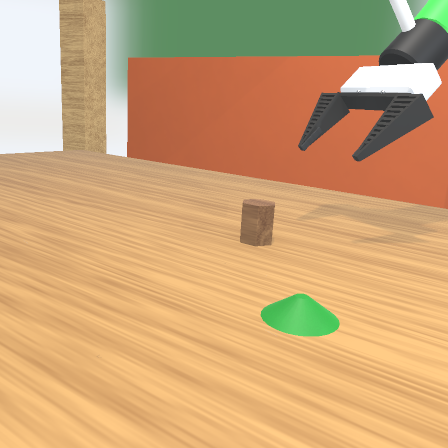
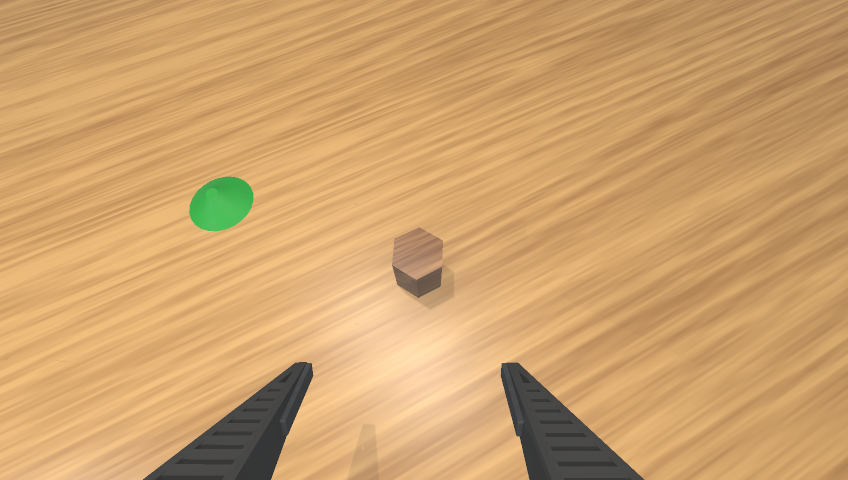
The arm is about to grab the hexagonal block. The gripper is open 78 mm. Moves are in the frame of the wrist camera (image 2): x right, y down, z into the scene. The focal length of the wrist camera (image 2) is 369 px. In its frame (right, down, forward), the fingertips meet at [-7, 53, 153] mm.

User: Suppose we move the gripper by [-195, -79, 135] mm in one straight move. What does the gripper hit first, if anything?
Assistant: The cone

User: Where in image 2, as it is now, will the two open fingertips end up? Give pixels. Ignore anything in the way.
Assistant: [115, 207] and [214, 207]

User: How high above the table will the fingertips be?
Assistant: 0 mm
